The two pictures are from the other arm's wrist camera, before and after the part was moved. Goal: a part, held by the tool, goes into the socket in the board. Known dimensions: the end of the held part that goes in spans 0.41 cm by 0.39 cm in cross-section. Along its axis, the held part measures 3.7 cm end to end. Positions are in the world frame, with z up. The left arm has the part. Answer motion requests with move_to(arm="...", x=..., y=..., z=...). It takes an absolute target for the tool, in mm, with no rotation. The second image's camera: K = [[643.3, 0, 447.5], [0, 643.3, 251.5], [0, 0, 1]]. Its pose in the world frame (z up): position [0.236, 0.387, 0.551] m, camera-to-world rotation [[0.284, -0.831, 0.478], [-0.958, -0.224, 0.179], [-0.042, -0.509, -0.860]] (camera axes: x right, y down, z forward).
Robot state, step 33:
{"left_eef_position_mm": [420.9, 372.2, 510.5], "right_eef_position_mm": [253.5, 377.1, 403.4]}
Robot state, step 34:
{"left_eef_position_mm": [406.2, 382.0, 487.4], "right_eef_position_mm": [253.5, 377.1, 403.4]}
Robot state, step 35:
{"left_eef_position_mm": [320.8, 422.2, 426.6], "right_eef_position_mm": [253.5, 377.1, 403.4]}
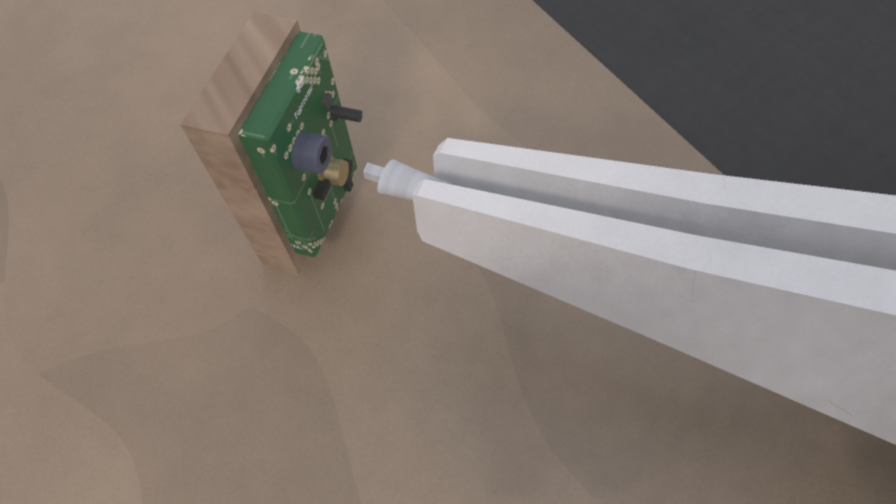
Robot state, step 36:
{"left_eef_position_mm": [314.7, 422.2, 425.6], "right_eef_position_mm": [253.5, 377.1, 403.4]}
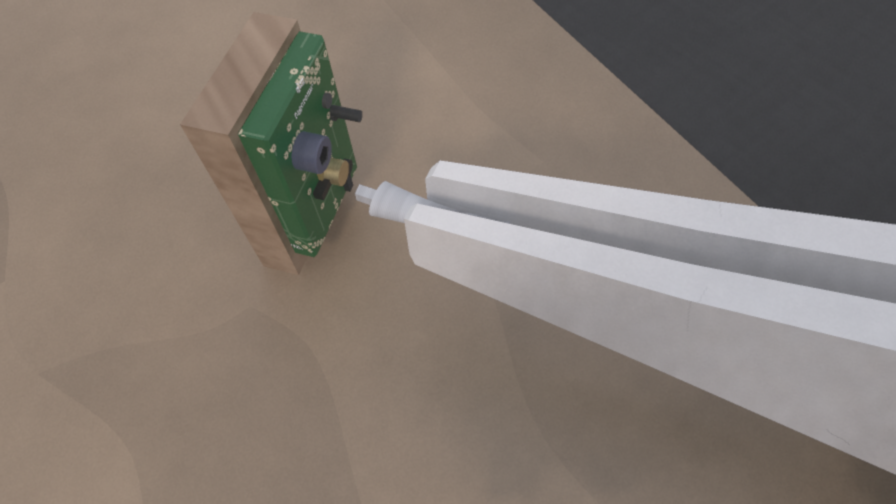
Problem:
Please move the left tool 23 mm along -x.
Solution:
move_to(arm="left", x=291.7, y=422.2, z=425.6)
